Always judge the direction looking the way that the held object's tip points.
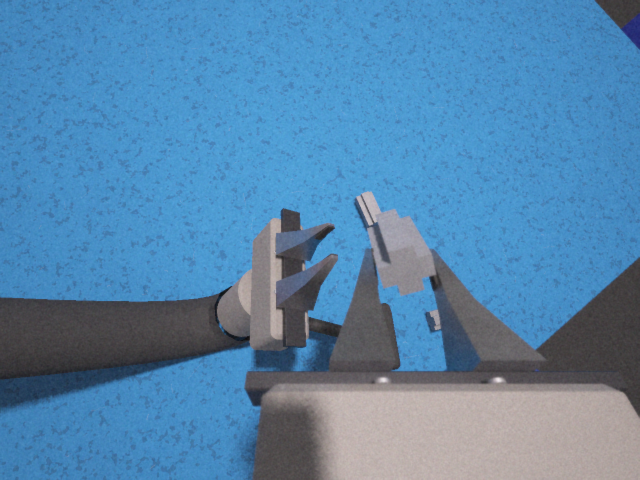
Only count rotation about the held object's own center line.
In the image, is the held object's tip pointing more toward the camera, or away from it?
Away
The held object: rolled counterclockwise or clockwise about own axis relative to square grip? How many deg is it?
Counterclockwise, 19°
